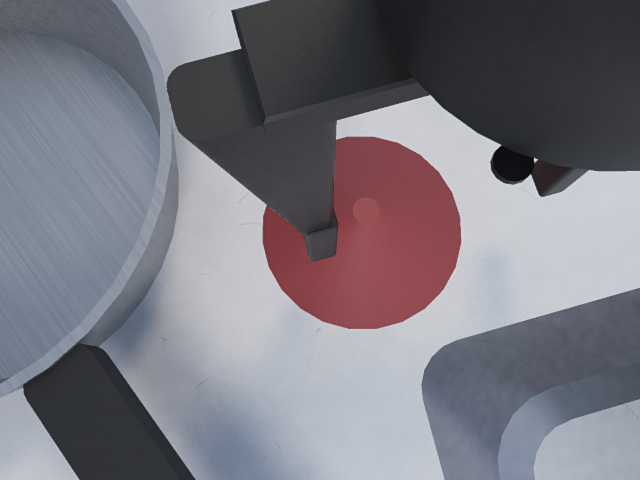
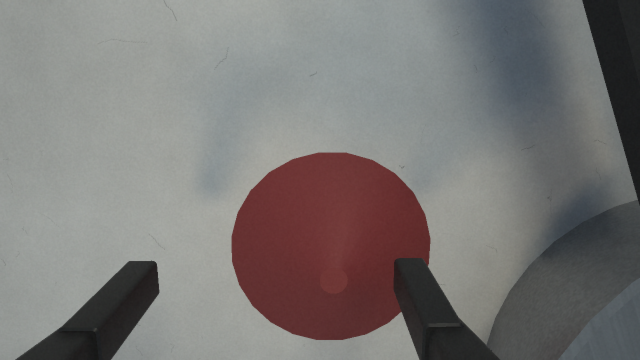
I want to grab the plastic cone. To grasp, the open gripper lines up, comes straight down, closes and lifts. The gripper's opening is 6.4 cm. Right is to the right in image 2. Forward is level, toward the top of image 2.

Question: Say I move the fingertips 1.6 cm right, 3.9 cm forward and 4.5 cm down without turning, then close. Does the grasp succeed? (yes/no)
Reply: no
